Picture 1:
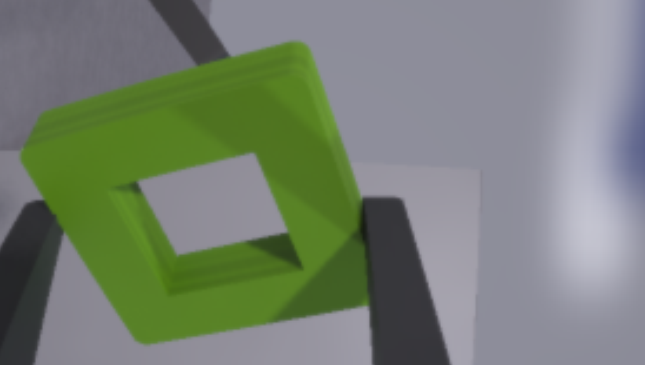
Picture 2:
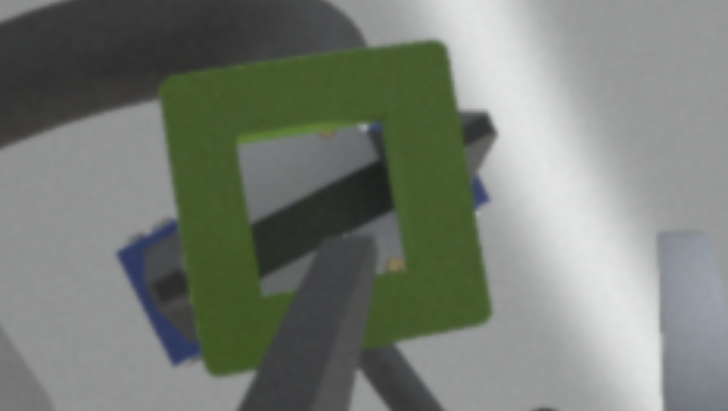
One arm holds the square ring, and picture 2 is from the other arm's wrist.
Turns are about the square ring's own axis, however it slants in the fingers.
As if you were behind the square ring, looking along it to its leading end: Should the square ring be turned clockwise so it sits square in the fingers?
yes

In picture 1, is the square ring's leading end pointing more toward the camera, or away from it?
away
